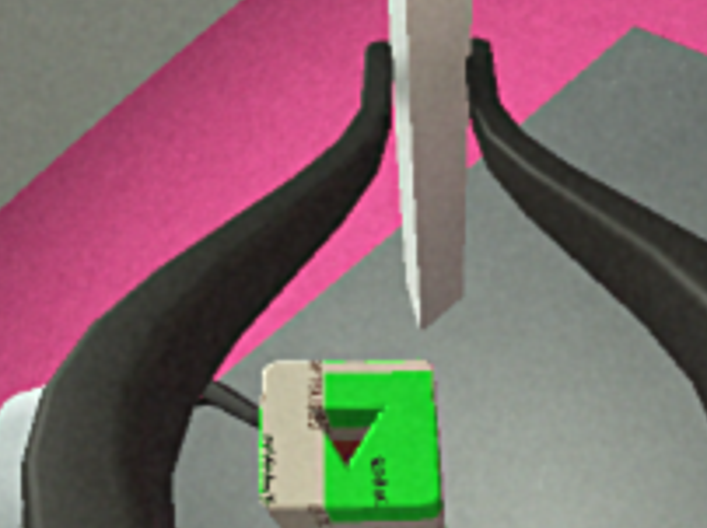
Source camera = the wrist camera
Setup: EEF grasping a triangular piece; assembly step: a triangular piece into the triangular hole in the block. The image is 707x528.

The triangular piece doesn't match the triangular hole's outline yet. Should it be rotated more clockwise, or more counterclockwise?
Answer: It should be rotated more counterclockwise.

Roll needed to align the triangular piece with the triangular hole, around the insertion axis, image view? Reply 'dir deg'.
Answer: ccw 17.6

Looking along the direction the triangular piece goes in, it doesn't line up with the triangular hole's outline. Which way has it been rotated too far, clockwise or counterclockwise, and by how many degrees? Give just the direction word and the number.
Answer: clockwise 17.6

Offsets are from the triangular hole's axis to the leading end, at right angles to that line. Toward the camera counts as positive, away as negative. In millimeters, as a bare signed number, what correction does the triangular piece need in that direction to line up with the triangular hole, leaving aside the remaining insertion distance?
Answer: 17.8

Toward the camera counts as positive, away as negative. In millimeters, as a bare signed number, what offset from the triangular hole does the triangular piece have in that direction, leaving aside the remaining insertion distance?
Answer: -17.8

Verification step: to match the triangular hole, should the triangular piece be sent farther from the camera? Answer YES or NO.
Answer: NO

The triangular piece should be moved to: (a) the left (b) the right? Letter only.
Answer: a
